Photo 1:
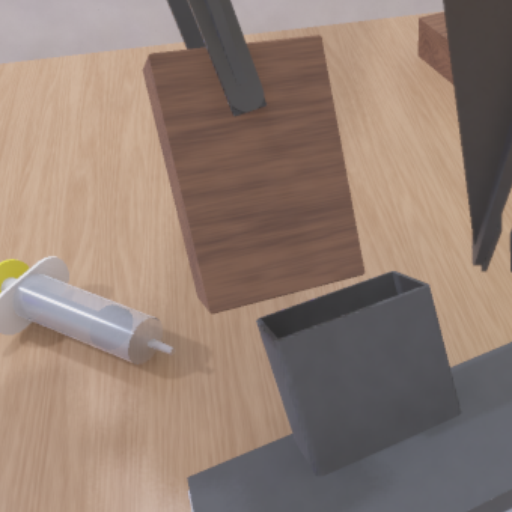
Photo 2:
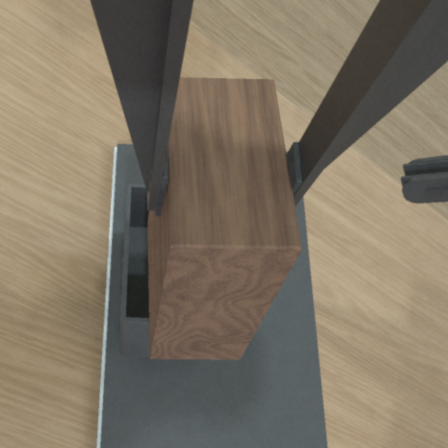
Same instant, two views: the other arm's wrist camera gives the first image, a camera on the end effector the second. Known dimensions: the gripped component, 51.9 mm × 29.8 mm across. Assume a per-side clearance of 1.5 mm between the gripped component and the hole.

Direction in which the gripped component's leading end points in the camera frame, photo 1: [0.16, 0.96, 0.22]
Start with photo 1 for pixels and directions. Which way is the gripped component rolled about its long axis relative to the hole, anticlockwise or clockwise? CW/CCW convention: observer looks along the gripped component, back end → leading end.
Anticlockwise
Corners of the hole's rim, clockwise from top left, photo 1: (260, 318), (391, 272), (424, 285), (278, 338)
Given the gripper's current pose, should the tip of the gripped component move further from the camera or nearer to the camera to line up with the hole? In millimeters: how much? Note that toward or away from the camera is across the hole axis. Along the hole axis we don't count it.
Further, 9.7 mm
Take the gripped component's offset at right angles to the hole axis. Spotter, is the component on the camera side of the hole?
Yes
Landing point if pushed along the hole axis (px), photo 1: (292, 324)
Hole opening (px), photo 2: (170, 250)
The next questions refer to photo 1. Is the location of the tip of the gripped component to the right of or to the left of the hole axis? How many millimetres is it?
Left, 18.6 mm
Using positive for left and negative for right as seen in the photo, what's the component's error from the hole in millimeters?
+18.6 mm
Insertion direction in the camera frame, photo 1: [0.24, 0.94, 0.25]
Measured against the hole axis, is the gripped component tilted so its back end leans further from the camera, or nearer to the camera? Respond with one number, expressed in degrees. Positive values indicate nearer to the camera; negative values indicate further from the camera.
-1
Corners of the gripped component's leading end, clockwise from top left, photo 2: (149, 225), (225, 227), (237, 358), (151, 357)
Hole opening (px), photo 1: (340, 302)
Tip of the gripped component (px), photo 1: (280, 287)
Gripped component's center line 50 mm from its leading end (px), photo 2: (210, 214)
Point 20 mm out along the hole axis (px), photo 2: (175, 228)
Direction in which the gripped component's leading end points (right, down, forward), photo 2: [-0.03, 0.52, 0.85]
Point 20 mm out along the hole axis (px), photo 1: (325, 250)
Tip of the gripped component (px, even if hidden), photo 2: (190, 288)
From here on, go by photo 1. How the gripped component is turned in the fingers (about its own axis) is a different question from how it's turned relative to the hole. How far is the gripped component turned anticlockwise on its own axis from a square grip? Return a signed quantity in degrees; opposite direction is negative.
1
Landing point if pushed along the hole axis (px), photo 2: (186, 301)
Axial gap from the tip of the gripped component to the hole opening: 14.0 mm
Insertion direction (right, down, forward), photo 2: [-0.03, 0.44, 0.90]
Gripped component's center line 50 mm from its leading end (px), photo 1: (248, 140)
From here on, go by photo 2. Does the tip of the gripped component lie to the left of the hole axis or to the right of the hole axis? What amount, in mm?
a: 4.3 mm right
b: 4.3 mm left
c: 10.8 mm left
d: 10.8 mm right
d
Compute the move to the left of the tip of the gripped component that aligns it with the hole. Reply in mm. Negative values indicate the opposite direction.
10.8
